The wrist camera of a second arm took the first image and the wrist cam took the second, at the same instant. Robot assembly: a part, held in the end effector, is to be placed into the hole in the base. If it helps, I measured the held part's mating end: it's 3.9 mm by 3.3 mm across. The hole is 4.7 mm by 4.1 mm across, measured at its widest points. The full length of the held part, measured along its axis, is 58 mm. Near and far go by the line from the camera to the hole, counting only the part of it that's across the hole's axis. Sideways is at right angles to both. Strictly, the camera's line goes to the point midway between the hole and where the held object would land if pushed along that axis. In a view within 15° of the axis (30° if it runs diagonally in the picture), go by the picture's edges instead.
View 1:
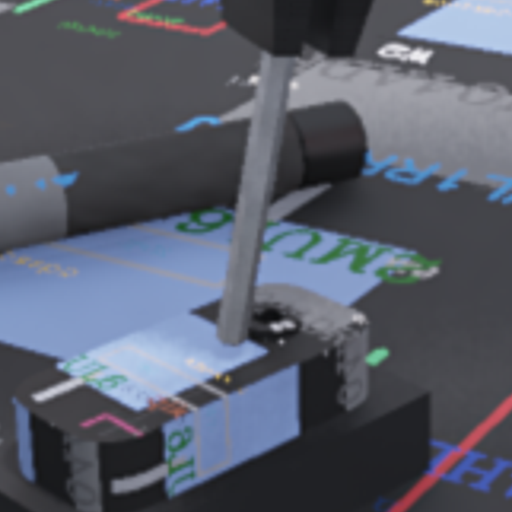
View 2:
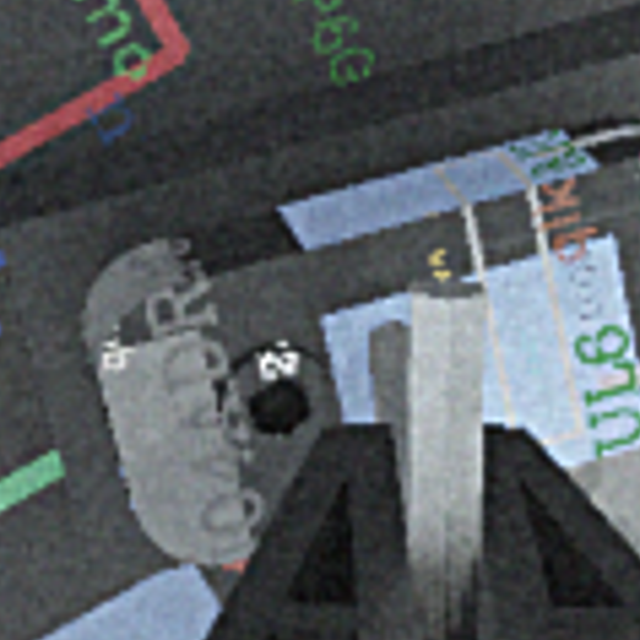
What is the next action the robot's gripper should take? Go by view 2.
Tilt the part's back end 7.7° right and 8.0° farther from the camera, pivoting on its tip. Roll it 13.1° counterclockwise, as seen from its back end. Shift the part 8.8 mm left. Then slide it straight in.
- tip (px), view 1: (230, 340)
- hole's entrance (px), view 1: (268, 316)
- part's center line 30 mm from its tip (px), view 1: (269, 111)
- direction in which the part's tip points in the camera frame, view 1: [-0.17, 0.93, 0.31]
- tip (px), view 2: (393, 344)
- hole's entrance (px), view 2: (279, 407)
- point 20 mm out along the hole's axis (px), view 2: (339, 526)
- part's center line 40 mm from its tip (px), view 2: (422, 562)
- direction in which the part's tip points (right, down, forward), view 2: [0.01, -0.30, 0.96]
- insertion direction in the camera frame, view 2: [-0.18, -0.34, 0.92]
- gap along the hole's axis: 0.5 mm
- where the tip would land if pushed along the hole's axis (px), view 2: (391, 341)
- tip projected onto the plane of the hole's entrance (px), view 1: (230, 344)
